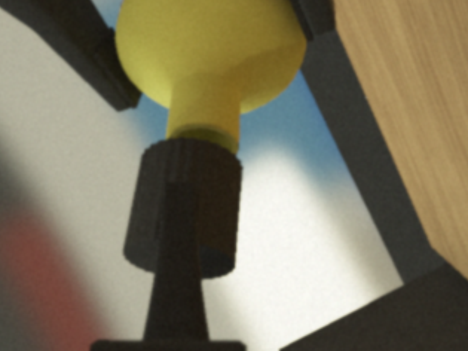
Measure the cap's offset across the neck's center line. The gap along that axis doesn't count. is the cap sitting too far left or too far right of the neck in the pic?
too far left
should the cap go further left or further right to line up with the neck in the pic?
further right
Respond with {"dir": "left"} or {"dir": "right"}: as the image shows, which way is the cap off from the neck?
{"dir": "left"}
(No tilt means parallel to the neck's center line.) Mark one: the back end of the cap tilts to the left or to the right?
left
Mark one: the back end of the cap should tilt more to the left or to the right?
right
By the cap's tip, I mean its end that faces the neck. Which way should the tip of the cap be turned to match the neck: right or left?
Left
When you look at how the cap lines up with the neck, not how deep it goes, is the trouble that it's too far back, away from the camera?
No
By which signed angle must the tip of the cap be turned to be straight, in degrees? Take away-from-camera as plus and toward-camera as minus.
+3°
